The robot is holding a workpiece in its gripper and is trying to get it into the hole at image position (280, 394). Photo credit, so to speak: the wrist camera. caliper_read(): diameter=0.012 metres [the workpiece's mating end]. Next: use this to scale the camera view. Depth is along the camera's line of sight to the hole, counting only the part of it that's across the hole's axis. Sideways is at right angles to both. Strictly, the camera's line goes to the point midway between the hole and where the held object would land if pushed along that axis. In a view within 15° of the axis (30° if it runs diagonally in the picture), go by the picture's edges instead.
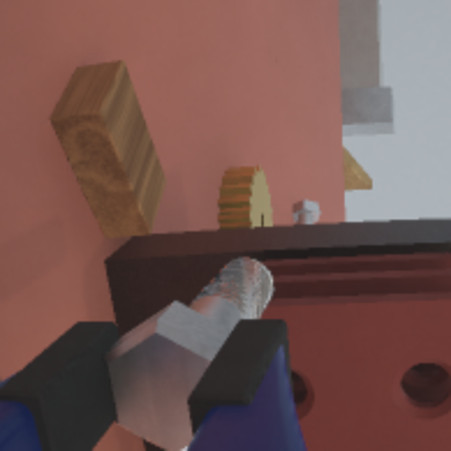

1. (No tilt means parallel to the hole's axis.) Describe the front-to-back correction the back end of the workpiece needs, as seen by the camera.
Leaning away from the camera
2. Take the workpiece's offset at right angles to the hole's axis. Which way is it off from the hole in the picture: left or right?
Left
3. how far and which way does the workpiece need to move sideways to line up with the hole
16.7 mm right
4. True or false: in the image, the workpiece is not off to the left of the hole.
False
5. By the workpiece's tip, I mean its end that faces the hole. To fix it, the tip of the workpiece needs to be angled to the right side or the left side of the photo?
It needs to be angled to the left side.
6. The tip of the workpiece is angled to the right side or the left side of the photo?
It is angled to the right side.
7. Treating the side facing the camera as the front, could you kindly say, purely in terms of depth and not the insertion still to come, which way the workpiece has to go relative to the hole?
Toward the back
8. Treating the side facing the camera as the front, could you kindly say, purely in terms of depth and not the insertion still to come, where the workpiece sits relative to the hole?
In front of it
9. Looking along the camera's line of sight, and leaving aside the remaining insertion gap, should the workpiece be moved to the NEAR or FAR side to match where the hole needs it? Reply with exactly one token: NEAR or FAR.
FAR
